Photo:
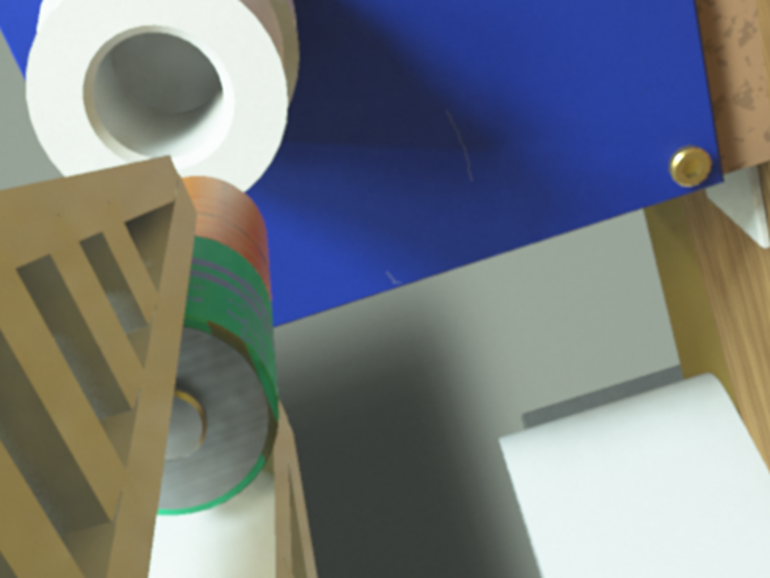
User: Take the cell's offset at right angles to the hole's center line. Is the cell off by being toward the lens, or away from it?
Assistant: Away from the lens, 8.9 mm.
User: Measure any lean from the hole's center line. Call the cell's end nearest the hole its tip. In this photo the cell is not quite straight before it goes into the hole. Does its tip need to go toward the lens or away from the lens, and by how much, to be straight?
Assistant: Toward the lens, 10.9°
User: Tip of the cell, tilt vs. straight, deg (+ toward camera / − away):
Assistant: -10.9°
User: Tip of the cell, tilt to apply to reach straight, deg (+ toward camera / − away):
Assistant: 10.9°
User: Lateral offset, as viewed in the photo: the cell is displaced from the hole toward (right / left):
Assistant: Right
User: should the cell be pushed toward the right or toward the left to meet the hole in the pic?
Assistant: toward the left
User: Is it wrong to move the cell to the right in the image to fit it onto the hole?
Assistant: Yes
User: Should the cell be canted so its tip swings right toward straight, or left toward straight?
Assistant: Left
